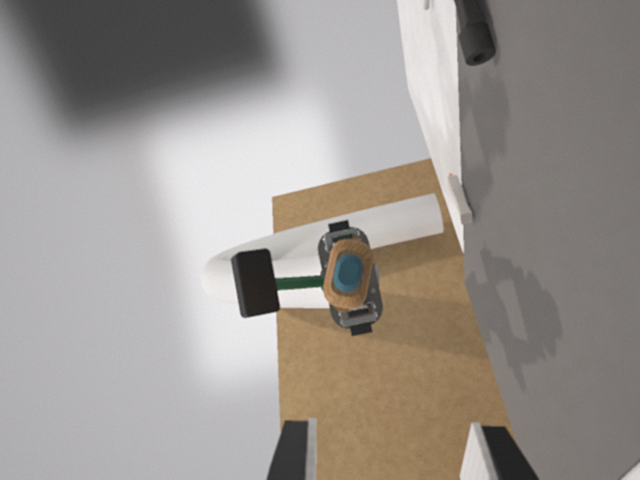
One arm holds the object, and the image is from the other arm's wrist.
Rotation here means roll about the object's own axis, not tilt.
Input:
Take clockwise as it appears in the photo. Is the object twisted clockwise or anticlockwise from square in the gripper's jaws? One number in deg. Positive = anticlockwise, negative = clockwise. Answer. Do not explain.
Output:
-24
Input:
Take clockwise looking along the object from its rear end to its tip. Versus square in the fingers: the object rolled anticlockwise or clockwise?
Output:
anticlockwise
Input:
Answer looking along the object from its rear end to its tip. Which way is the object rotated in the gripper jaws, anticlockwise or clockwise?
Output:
anticlockwise
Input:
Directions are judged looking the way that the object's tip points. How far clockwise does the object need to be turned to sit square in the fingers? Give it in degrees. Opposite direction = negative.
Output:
24
